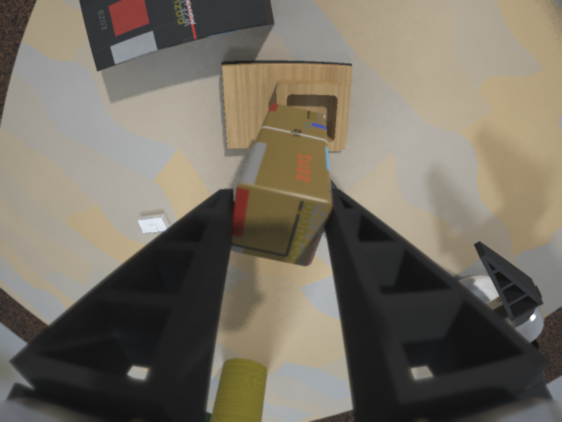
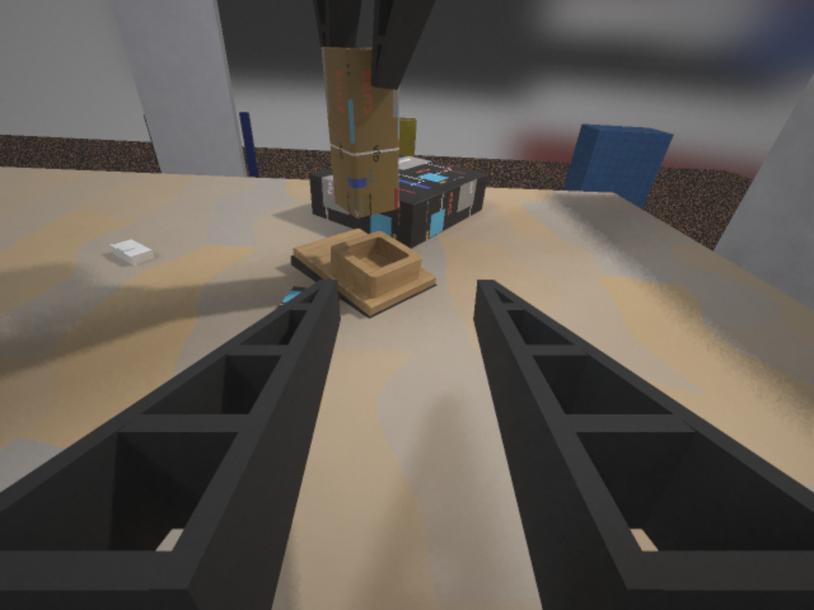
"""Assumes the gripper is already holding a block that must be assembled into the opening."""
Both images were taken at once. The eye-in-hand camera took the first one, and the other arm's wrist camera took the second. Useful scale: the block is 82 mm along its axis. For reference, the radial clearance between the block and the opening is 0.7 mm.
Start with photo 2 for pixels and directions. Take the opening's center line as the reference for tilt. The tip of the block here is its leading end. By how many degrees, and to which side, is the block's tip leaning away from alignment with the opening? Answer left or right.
6 degrees, right
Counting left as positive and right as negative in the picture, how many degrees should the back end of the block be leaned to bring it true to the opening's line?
-6°
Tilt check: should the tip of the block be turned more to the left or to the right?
left
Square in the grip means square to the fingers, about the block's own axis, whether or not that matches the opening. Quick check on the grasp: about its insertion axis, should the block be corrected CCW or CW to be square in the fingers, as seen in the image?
CCW
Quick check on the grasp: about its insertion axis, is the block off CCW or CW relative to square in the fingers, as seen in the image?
CW
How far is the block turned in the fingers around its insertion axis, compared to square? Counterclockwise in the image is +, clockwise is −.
-11°
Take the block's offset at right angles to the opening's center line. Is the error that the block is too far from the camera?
Yes
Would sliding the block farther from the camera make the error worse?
Yes
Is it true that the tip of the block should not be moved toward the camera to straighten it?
Yes
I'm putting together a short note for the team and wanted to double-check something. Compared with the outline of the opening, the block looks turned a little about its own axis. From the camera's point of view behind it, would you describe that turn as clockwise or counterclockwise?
Clockwise
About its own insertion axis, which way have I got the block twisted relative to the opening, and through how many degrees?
Clockwise, through 11 degrees.
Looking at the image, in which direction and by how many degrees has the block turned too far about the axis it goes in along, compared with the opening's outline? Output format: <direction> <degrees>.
clockwise 11
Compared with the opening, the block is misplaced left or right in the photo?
Left
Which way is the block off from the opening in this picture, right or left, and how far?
Left, 9.0 mm
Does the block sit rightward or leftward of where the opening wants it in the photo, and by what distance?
Leftward, 9.0 mm
